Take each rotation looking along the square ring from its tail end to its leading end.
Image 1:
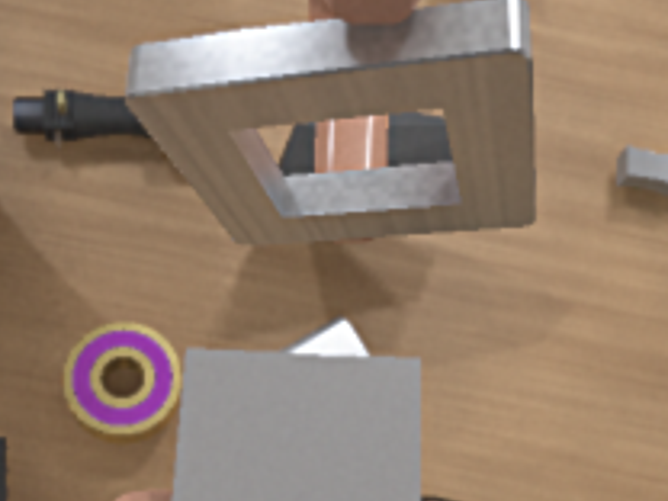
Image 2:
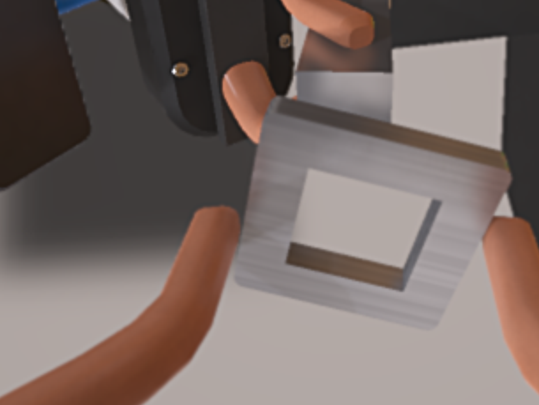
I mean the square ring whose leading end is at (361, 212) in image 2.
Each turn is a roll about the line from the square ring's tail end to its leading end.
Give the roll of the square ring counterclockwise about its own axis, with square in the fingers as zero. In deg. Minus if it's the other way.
-13.5
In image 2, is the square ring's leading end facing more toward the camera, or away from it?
away
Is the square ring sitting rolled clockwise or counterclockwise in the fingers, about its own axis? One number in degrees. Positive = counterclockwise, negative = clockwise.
-13.5
